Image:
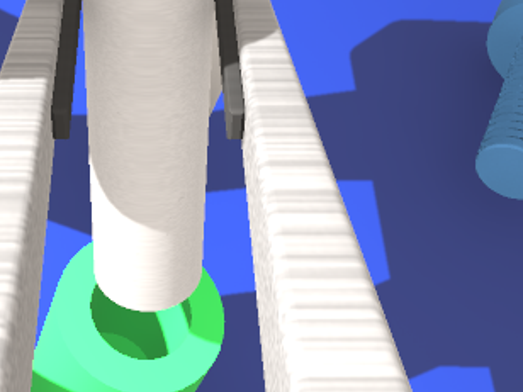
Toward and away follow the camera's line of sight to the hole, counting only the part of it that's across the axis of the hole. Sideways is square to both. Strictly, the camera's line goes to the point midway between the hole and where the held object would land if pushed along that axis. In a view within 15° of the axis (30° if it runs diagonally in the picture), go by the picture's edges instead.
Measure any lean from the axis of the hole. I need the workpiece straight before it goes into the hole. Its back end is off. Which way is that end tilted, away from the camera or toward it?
Away from the camera.

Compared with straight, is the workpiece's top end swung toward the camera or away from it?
The top end is swung away from the camera.

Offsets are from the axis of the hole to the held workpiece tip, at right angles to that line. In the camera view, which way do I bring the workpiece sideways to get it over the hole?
To the right

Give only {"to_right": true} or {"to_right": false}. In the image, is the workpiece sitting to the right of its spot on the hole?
{"to_right": false}

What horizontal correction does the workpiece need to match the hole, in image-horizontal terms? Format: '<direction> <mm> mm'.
right 2 mm

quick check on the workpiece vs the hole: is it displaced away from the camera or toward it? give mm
toward the camera, 1 mm

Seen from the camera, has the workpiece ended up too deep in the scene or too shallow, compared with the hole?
Too shallow

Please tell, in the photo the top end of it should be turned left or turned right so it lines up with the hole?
right
